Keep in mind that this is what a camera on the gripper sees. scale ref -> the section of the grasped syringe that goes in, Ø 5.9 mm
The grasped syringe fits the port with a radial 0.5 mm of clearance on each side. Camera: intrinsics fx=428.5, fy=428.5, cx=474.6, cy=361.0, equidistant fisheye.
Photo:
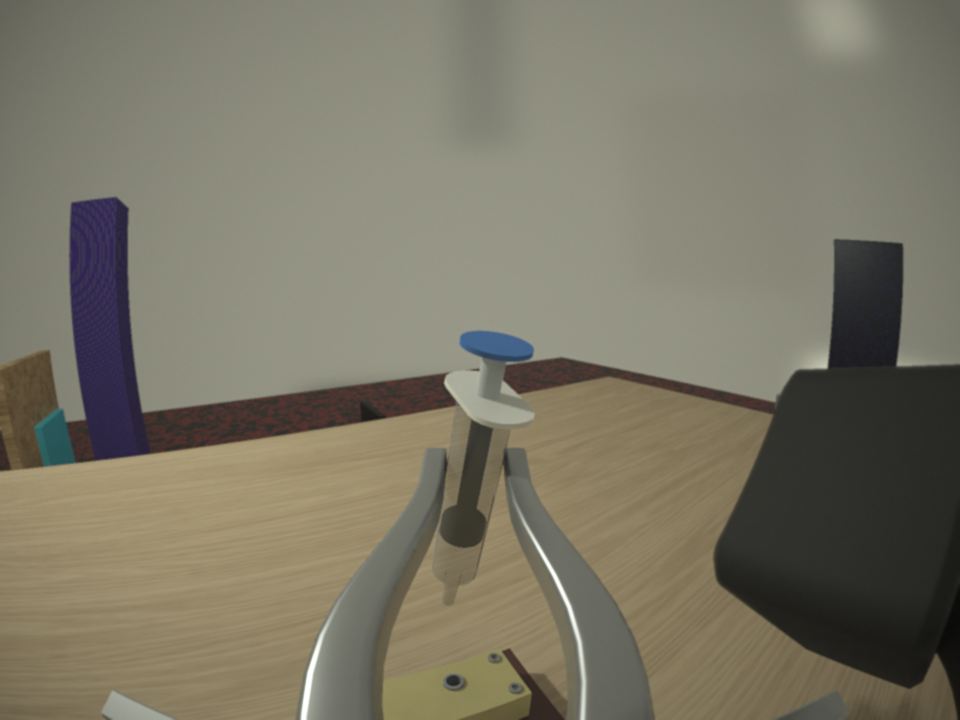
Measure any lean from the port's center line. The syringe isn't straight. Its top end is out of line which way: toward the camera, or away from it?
toward
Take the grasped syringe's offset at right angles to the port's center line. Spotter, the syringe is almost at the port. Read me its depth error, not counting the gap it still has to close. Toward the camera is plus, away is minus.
-1 mm
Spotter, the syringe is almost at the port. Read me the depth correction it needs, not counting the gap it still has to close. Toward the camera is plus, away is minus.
+1 mm
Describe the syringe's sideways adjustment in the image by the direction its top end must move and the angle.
Left, 8°
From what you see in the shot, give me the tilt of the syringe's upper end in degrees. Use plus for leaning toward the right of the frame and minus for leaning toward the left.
8°
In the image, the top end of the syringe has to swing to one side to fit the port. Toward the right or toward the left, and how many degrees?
Toward the left, 8°
